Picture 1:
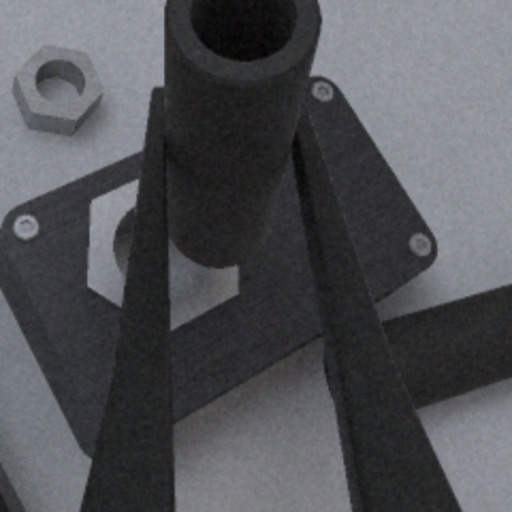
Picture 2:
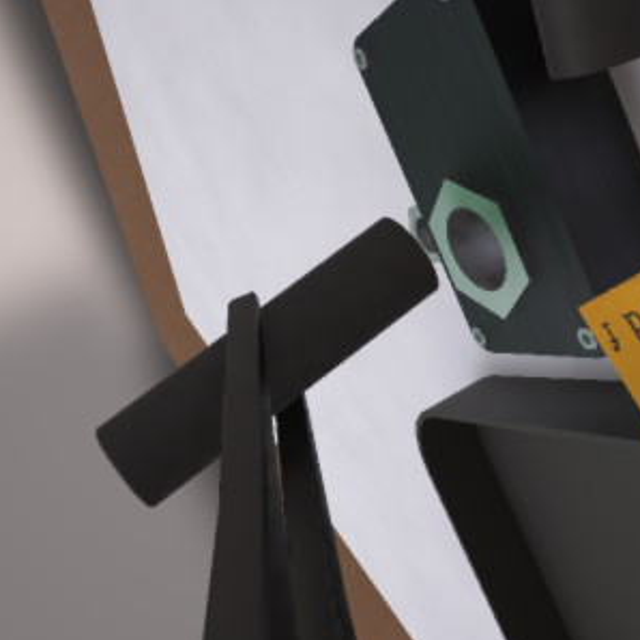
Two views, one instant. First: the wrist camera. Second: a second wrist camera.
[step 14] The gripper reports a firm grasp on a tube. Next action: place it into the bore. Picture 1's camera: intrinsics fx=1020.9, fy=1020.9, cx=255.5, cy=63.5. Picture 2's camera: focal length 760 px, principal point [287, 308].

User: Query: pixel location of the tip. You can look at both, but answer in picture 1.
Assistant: [218, 217]

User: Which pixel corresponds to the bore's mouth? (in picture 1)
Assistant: [164, 247]

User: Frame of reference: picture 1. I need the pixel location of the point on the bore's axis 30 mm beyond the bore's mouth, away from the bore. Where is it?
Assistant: [197, 198]

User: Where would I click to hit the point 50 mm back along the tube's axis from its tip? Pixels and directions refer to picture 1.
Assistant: [231, 113]

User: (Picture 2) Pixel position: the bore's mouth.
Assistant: [475, 249]

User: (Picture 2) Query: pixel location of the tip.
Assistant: [408, 254]

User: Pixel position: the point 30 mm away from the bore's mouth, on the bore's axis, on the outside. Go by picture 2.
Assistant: [374, 301]

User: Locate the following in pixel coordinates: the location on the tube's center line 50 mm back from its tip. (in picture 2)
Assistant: [237, 383]

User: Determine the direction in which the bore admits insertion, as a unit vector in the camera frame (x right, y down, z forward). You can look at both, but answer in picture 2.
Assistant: [0.86, -0.42, 0.28]

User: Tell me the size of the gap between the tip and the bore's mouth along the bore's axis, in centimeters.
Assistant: 1.86 cm

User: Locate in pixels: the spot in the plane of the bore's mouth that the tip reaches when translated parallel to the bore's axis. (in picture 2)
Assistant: [471, 223]

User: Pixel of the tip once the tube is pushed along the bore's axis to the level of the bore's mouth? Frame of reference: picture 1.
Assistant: [197, 246]

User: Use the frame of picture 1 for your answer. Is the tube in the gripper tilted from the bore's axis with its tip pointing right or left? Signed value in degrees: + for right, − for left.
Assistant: 12

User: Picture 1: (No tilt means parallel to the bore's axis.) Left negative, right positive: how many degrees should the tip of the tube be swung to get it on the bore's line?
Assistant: -12°
